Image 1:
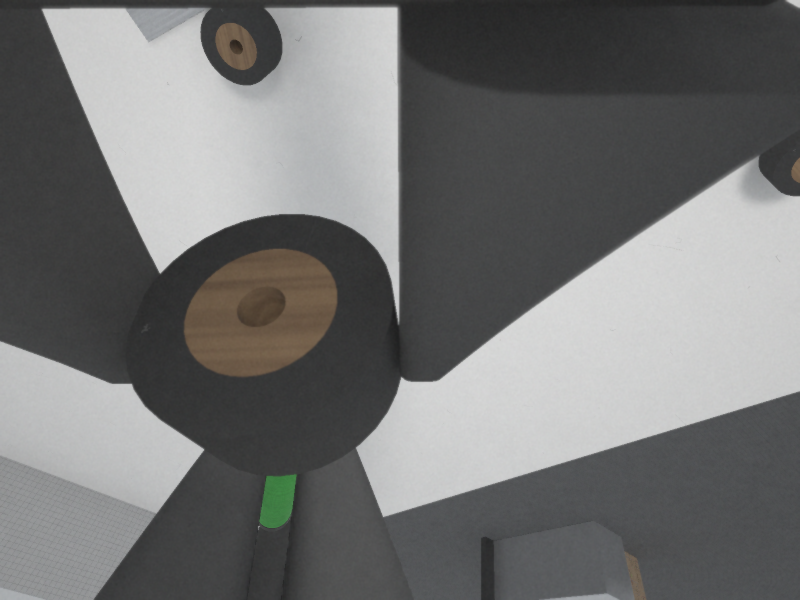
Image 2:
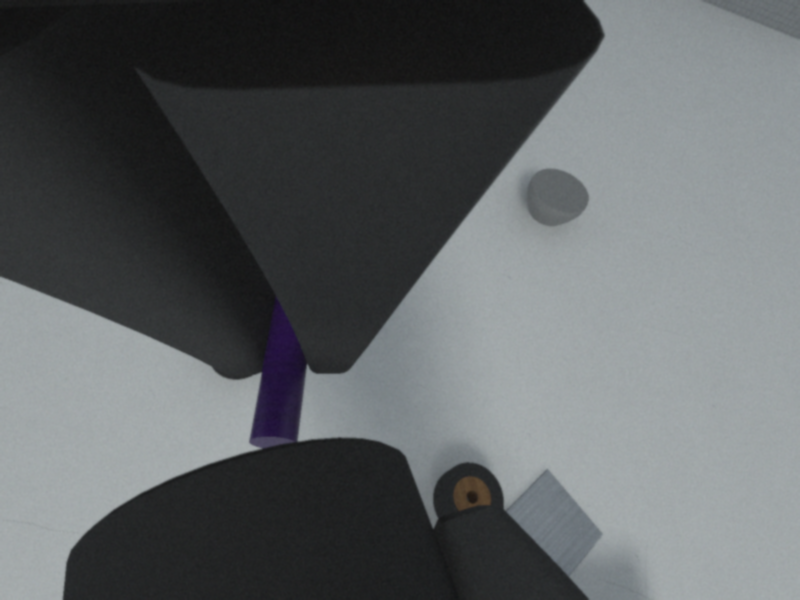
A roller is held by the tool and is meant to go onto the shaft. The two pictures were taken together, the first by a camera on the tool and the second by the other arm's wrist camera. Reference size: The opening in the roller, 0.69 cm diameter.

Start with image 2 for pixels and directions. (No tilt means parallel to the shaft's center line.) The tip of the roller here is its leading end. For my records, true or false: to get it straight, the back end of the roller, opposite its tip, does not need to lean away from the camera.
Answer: False
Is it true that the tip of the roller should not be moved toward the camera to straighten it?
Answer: No
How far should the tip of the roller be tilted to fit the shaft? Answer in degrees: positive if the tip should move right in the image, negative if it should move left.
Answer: +18°
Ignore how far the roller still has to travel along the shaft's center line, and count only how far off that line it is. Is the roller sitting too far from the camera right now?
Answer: No
